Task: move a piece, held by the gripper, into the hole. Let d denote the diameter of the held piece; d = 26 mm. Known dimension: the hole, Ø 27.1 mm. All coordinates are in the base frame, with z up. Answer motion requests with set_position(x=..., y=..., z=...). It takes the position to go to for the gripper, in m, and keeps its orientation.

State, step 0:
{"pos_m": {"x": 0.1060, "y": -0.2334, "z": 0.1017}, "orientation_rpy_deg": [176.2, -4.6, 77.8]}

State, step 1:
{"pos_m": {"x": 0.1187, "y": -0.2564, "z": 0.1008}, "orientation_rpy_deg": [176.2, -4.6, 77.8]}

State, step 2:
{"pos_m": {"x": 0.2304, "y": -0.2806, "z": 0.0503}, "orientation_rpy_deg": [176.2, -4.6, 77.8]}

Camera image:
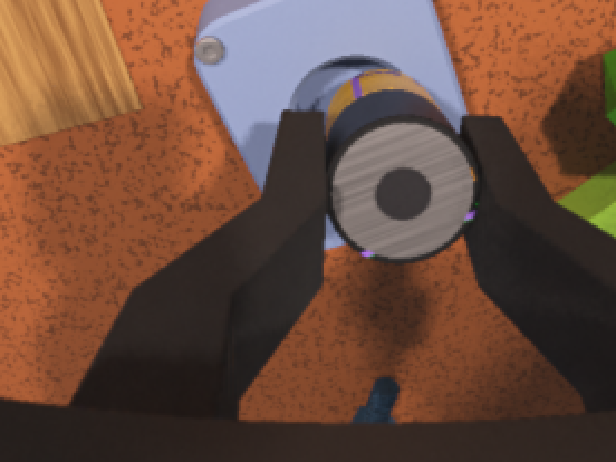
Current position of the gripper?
{"x": 0.2304, "y": -0.2806, "z": 0.0503}
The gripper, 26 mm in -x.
set_position(x=0.2044, y=-0.2806, z=0.0503)
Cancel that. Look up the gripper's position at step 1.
{"x": 0.1187, "y": -0.2564, "z": 0.1008}
